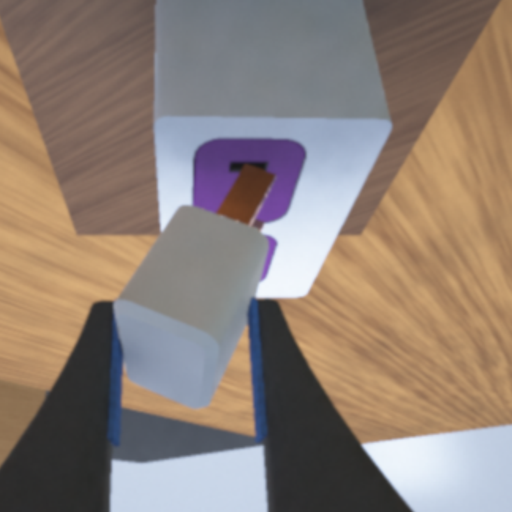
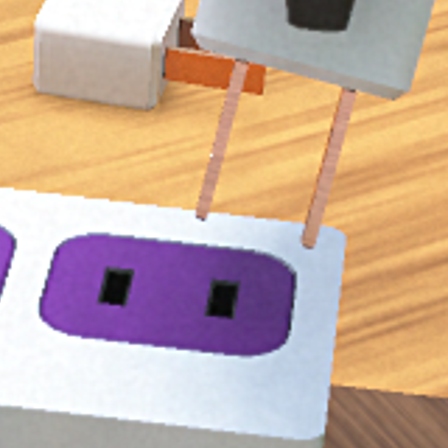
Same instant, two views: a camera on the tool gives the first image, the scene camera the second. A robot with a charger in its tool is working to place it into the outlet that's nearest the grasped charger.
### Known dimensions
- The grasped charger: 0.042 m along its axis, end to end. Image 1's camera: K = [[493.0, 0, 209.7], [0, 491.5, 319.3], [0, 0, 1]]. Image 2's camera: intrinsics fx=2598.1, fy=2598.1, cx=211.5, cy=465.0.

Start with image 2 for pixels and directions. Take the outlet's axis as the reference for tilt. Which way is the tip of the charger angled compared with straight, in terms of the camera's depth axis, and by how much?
Toward the camera, 25°

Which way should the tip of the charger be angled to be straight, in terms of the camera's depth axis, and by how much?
Away from the camera, 25°

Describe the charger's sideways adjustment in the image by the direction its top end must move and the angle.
Left, 10°

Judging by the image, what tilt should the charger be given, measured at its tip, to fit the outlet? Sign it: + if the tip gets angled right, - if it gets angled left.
10°

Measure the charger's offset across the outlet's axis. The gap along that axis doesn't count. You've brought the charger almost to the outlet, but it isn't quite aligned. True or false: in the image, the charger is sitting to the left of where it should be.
False

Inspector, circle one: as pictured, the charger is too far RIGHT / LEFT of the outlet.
Right

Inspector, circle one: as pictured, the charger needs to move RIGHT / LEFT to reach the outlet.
Left

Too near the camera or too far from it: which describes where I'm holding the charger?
Too near the camera.
